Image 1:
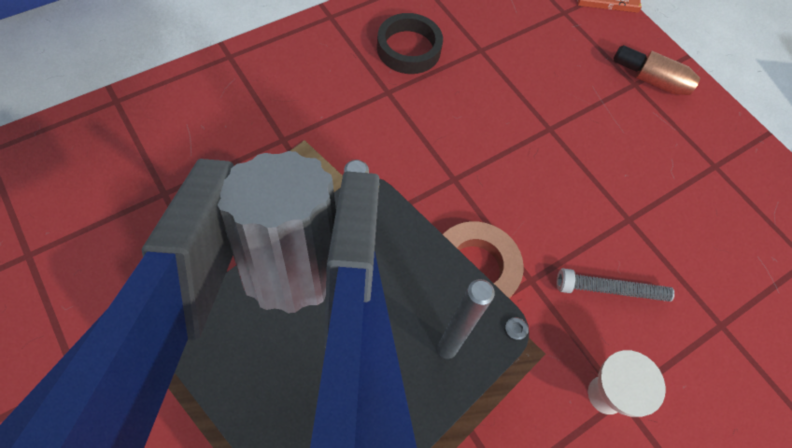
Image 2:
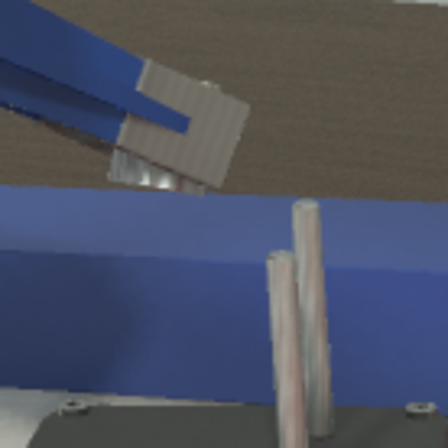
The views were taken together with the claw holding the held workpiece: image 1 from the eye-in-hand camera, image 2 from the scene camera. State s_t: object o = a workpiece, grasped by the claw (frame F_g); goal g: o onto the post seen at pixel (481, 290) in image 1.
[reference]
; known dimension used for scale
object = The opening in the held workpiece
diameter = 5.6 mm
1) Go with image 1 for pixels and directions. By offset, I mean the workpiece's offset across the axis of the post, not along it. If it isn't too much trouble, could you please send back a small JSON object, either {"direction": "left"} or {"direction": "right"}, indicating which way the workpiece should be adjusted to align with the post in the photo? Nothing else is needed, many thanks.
{"direction": "right"}
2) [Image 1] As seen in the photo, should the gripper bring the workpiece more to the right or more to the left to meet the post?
It should bring it more to the right.
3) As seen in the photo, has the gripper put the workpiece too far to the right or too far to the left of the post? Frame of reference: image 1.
It has put it too far to the left.
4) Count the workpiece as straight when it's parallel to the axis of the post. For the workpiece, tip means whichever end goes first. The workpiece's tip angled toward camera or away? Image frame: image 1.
toward
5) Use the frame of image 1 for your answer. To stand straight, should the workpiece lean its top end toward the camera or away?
toward
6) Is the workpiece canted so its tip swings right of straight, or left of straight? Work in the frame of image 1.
Right
